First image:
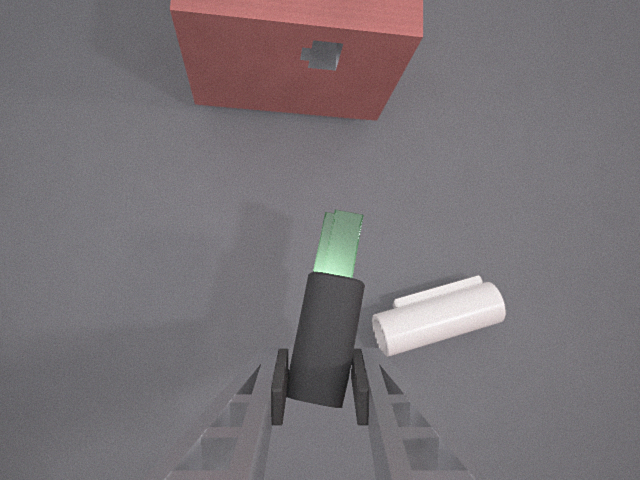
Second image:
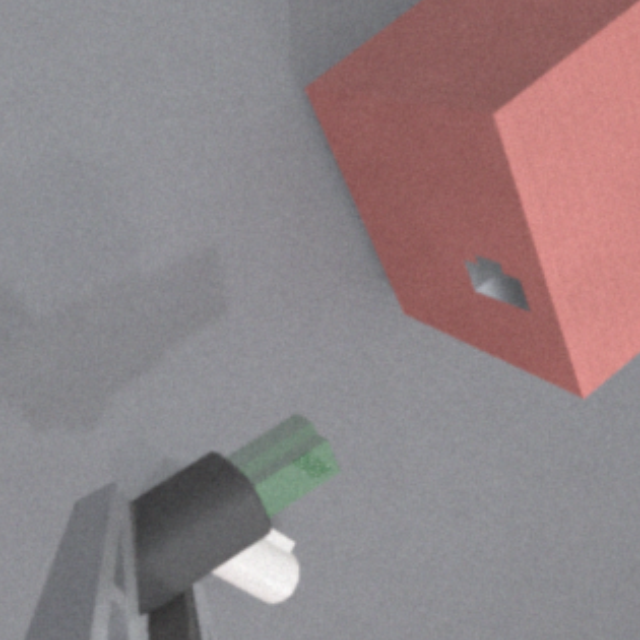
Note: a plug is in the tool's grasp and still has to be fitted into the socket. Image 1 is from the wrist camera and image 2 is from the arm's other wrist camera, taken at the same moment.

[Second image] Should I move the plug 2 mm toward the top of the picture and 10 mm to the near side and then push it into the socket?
No. Swing the plug's rear end 6.0° toward the bottom of the picture and 6.6° to the far side, pivoting on its leading end. Twist it 7.3° clockwise, as seen from its rear end. Then make that move, and slide it straight in.
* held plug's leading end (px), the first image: [348, 218]
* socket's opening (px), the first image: [324, 56]
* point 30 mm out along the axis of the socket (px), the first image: [320, 176]
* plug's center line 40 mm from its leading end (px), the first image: [315, 391]
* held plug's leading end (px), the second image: [315, 443]
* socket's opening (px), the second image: [496, 285]
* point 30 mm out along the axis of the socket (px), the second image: [356, 398]
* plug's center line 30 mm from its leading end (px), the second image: [166, 537]
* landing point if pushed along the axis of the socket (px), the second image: [482, 308]
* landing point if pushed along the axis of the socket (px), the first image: [352, 72]
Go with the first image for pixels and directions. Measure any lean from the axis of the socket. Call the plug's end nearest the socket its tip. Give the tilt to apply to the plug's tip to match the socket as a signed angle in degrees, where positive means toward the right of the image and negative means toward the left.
-8.7°
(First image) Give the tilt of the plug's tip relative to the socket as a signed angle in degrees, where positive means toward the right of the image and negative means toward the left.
+8.7°
